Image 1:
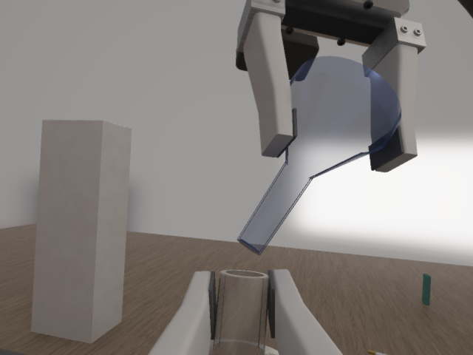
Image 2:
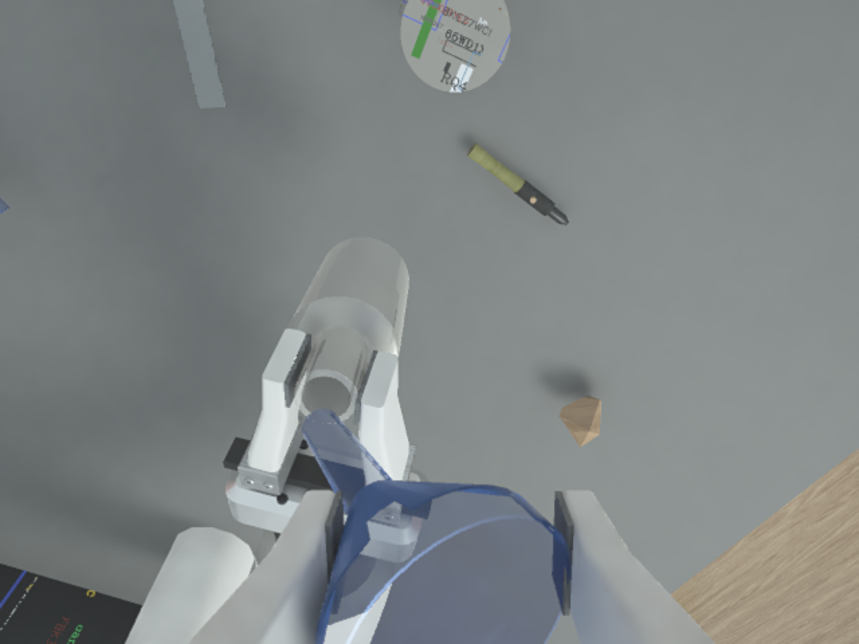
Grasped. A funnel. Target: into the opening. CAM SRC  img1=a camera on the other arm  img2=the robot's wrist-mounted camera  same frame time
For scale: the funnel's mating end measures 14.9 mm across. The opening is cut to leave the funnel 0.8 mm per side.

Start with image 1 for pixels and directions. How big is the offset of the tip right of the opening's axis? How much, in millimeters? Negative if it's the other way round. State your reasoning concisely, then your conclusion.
Tip at [248, 247], opening at [244, 273]
Gap along the axis ≈ 11.2 mm
Pushed straight in, it lands at [246, 274]
Its miss has a component of 1.5 px right
Scale that way ≈ 2.38 px/mm
Offset = 1.5 / 2.38 = 0.6 mm
=> 0.6

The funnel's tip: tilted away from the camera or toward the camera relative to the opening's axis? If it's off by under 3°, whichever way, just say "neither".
toward

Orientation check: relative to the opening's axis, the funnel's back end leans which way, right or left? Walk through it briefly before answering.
Tip at [248, 247]
50 mm back along its center line: [307, 156]
If it were straight, that would be at [257, 133]
The difference has a component of 53.3 px right
At about 2.21 px/mm, that's 53.3 / 2.21 = 24.1 mm
Its back end leans asin(24.1 / 50) = 29° that way, so its tip points left
=> right

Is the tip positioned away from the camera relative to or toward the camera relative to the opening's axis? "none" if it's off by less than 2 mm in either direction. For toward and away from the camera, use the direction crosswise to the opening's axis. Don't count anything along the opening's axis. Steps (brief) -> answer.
Image 1: tip at [248, 247], opening at [244, 273]
Image 2: tip at [320, 425], opening at [326, 397]
Let g be the gap along the axis, d the offset away from image 1's camera, and s the offset to the right in image 1
s ≈ 0.6 mm
In image 1 it looks 10.7 mm out along the axis: 0.99 g + 0.13 d = 10.7
In image 2 it looks 8.8 mm out along the axis: 0.57 g - 0.81 d - 0.09 s = 8.8
Solving: g = 11.2 mm, d = -3.0 mm
=> toward
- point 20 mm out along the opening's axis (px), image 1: [248, 226]
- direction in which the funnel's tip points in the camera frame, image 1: [-0.56, 0.78, -0.27]
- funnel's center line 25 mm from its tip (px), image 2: [350, 468]
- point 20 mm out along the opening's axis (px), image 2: [314, 434]
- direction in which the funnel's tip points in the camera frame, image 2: [-0.49, -0.34, 0.80]
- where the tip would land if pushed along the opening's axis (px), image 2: [326, 405]
